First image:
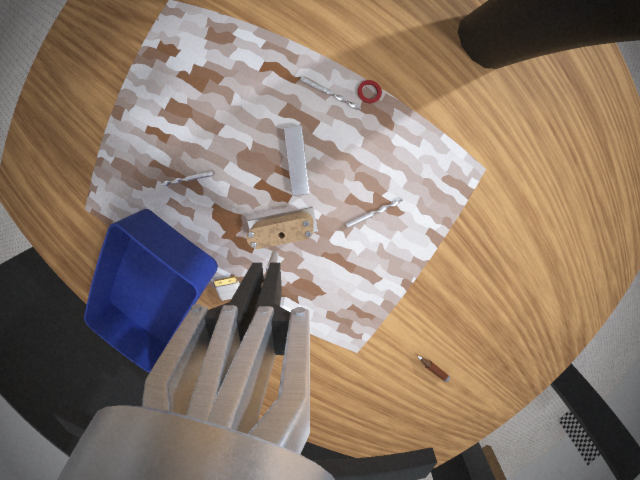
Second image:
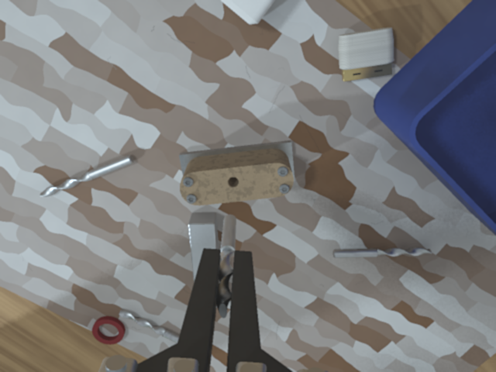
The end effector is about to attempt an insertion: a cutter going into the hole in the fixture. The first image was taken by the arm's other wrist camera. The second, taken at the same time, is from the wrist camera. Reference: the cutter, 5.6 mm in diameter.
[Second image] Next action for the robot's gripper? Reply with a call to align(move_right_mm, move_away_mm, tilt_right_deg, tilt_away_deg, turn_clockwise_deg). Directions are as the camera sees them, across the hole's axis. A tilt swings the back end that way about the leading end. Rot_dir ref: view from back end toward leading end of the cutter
align(0.0, 0.0, 0, 1, 0)
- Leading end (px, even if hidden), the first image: (275, 253)
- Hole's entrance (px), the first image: (281, 235)
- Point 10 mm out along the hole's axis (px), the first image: (280, 239)
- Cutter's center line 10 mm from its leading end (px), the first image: (273, 259)
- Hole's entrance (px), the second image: (233, 182)
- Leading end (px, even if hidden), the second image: (230, 219)
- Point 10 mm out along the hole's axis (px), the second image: (232, 189)
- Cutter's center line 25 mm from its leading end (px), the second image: (227, 248)
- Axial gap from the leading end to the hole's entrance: 0.0439 m
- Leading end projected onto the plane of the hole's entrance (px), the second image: (233, 182)
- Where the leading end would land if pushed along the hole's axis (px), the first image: (281, 235)
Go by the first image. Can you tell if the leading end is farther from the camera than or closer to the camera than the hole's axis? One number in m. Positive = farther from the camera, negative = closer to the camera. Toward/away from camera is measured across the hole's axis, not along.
0.0000
